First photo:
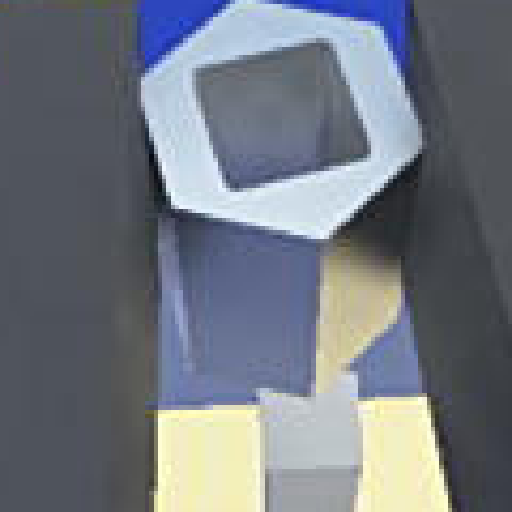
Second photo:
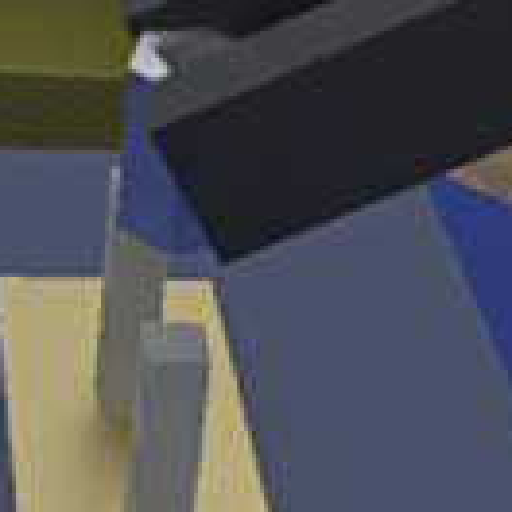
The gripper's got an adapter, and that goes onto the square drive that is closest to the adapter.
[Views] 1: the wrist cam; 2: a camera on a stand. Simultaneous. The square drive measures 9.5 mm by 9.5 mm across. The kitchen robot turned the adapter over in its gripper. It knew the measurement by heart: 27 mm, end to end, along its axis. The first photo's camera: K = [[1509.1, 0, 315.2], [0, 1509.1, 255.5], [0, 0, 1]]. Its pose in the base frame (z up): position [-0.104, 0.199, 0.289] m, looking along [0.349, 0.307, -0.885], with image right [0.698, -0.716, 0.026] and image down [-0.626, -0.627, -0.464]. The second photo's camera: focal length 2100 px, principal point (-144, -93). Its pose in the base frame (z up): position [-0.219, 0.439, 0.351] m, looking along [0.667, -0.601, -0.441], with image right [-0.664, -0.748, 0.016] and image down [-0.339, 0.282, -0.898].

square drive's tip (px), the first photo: (310, 420)
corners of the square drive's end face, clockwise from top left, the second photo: (140, 321), (203, 322), (212, 362), (147, 361)
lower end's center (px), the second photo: (180, 220)
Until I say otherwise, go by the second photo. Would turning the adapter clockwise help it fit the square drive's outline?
Yes.
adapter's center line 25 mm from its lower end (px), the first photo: (280, 125)
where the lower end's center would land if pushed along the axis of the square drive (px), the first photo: (277, 405)
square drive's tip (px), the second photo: (176, 341)
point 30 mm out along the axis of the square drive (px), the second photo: (193, 173)
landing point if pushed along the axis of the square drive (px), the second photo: (167, 354)
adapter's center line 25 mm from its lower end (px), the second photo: (196, 69)
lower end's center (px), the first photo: (278, 293)
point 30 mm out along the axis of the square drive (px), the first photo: (320, 276)
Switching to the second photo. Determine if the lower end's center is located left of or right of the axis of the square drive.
left
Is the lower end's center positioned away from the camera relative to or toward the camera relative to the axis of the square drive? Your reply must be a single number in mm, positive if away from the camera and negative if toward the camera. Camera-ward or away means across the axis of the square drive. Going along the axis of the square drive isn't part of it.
-3
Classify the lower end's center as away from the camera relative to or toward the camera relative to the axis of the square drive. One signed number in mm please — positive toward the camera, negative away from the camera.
3
